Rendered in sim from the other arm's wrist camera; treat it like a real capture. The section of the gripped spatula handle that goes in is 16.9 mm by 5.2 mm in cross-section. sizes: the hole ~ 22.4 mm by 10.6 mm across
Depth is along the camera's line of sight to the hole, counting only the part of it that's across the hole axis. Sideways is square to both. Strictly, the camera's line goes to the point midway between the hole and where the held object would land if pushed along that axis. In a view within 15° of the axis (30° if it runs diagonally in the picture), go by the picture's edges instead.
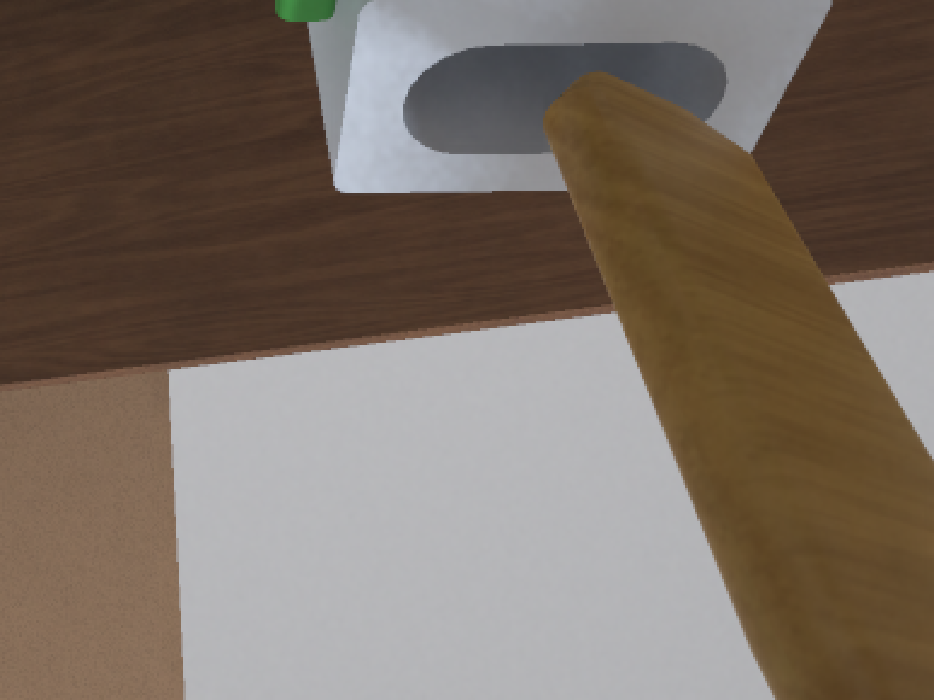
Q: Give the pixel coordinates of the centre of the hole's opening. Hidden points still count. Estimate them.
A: [562, 101]

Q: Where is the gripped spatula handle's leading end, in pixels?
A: [630, 106]

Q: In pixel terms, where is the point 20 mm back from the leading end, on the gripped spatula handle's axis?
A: [748, 342]

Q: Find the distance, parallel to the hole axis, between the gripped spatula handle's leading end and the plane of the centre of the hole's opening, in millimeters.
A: 0.3 mm

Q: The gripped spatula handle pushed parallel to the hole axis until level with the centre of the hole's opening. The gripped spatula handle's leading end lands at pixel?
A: [629, 103]

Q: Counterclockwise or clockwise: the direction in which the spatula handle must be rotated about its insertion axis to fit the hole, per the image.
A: counterclockwise

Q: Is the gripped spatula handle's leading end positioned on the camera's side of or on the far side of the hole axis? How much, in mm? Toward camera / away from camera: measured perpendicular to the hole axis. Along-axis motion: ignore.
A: 2.6 mm to the far side

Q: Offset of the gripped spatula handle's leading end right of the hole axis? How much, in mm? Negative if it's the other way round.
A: 4.0

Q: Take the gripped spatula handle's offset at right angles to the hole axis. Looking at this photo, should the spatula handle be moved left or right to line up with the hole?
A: It should be moved left.

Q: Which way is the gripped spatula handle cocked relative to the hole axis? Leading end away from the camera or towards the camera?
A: Away

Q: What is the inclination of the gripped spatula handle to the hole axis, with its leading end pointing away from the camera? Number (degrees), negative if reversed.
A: 2.1
